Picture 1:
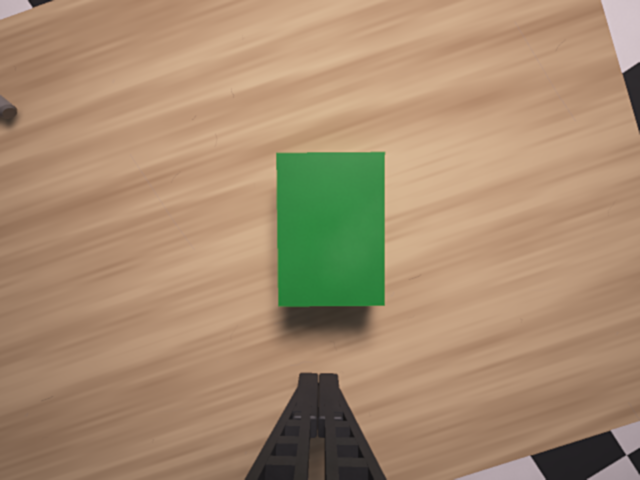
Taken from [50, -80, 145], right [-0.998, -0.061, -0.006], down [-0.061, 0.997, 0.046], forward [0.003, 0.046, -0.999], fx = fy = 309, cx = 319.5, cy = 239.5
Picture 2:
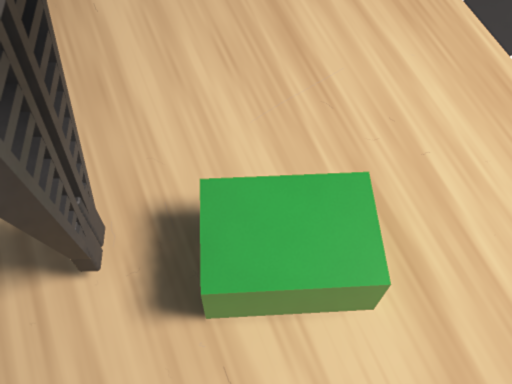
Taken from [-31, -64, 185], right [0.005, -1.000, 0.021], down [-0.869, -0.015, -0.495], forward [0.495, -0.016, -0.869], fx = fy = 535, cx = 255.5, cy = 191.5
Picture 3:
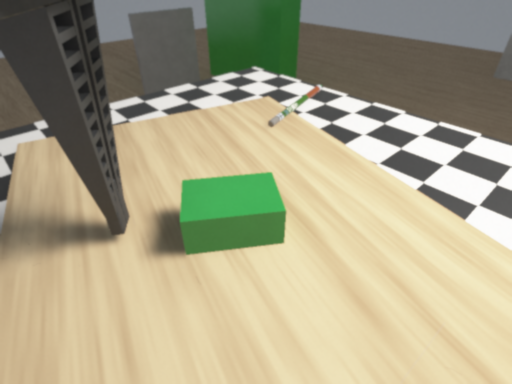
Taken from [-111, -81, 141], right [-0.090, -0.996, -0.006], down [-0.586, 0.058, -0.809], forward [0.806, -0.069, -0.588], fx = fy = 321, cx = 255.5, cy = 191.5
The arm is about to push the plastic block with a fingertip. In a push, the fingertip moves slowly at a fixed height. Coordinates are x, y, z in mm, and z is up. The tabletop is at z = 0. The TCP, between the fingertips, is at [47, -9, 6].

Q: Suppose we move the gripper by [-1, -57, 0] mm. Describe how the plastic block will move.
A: It slides along with almost no turn.

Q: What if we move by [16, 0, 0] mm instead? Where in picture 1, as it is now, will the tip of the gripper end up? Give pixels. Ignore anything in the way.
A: [284, 378]

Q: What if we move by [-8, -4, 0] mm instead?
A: [336, 373]
